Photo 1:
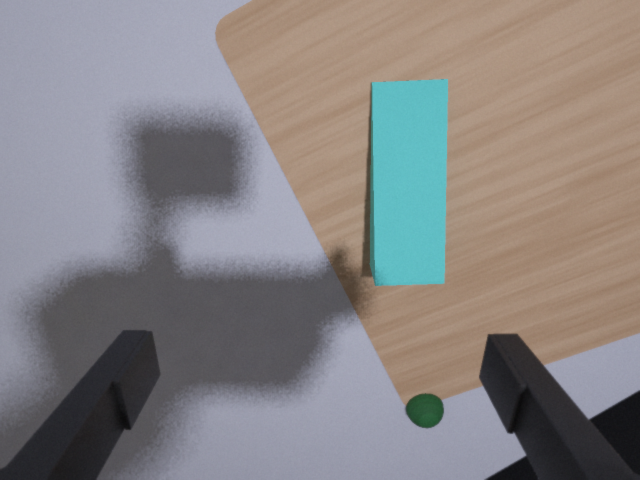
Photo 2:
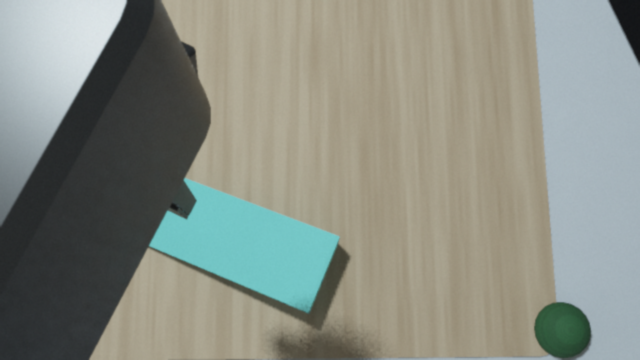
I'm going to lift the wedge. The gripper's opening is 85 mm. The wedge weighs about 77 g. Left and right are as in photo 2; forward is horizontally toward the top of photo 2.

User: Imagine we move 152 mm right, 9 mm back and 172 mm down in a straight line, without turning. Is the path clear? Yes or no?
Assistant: No
